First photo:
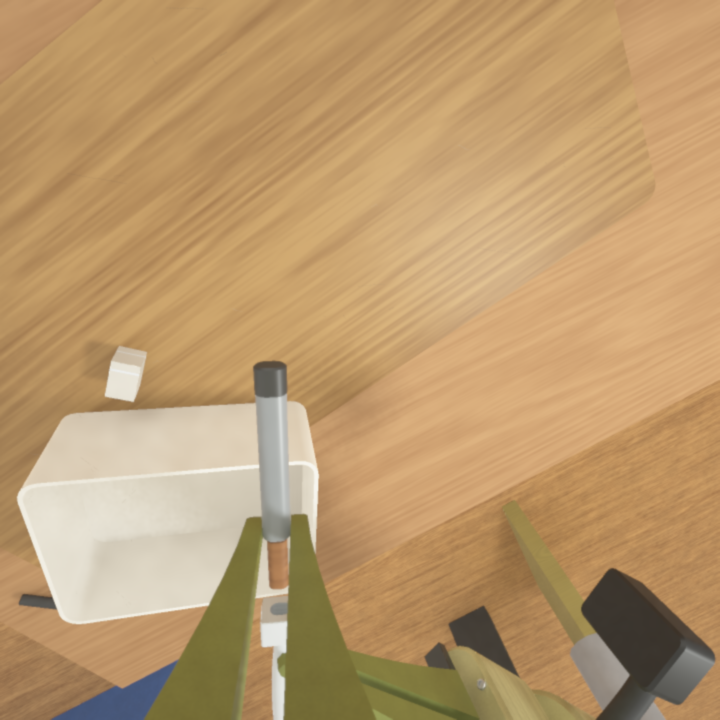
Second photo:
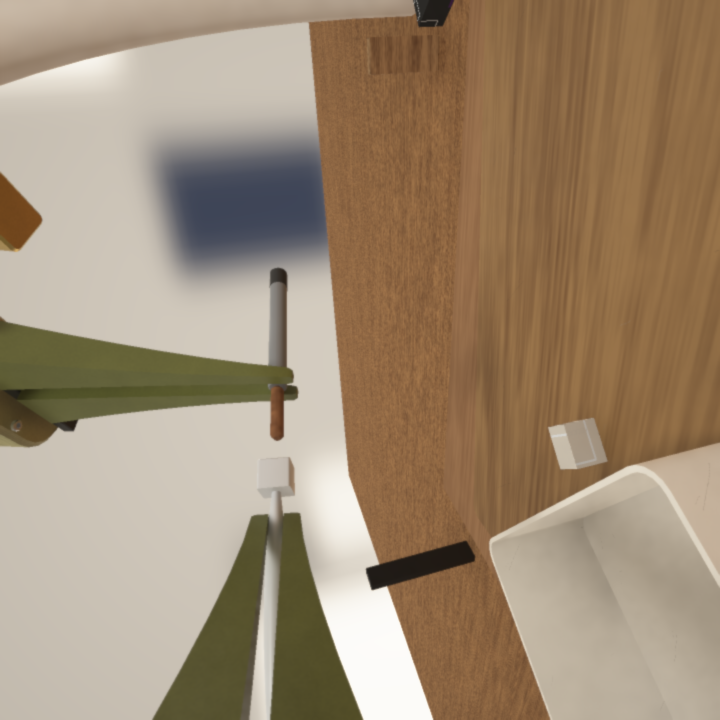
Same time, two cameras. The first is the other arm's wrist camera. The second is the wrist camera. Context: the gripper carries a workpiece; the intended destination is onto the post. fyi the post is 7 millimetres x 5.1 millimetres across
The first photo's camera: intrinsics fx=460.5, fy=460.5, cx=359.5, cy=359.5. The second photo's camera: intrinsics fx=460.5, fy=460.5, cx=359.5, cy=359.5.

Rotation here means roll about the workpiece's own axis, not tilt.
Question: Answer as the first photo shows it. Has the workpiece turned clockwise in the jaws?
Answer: yes

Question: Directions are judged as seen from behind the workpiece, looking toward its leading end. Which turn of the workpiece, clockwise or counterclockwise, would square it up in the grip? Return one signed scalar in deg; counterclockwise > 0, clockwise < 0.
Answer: -6.6
